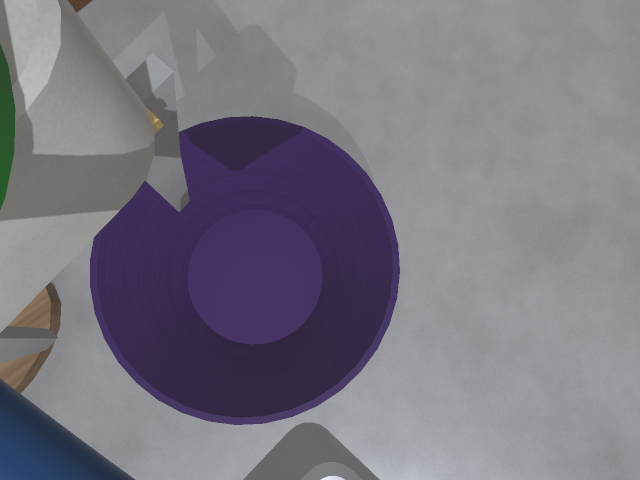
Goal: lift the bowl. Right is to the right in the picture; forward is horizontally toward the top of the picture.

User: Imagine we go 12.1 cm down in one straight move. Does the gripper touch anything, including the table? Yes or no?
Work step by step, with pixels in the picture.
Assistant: Path of the gripper's tip: (115, 270) to (179, 292)
Height above the table: 14.0 cm to 1.9 cm
After 8.1 cm, a finger hits the bowl at (110, 335).
Answer: Yes
